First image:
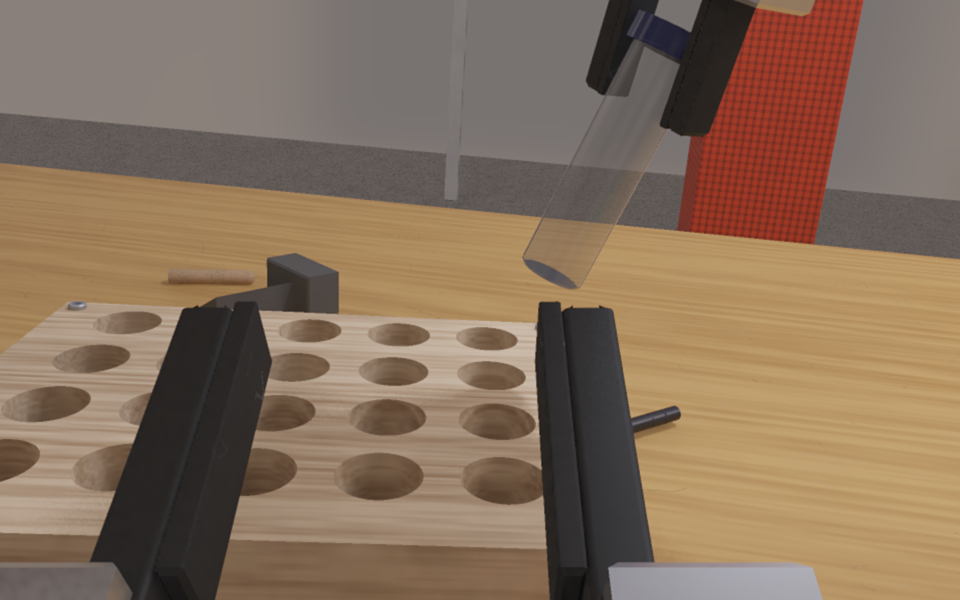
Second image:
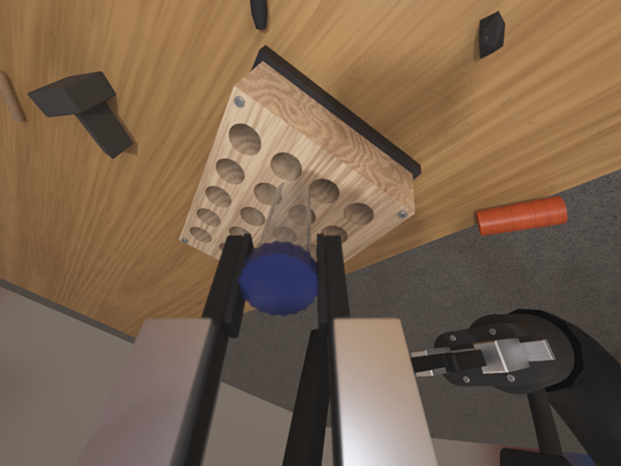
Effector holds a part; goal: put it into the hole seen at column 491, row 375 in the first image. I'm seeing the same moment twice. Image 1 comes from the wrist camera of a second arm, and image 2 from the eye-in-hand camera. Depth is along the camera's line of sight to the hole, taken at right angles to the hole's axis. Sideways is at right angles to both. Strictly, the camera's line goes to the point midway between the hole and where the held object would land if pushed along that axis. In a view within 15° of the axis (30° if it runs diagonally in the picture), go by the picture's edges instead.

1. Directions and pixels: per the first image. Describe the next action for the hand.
Tilt the part's back end 22° left, pivoting on its tip. Shift the part 14.5 mm left and 6.8 mm away from the camera. Then slide it straight in.
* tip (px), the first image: (550, 274)
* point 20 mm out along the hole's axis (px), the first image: (496, 313)
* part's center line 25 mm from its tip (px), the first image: (592, 194)
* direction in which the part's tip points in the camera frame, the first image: [-0.43, 0.85, 0.29]
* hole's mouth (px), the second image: (286, 167)
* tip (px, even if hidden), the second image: (293, 196)
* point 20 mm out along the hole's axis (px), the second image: (276, 186)
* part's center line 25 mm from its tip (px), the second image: (289, 217)
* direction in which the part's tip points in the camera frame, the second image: [0.00, -0.48, 0.87]
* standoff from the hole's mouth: 35.4 mm
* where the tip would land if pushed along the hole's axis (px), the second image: (308, 160)
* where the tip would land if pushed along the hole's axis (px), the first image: (539, 389)
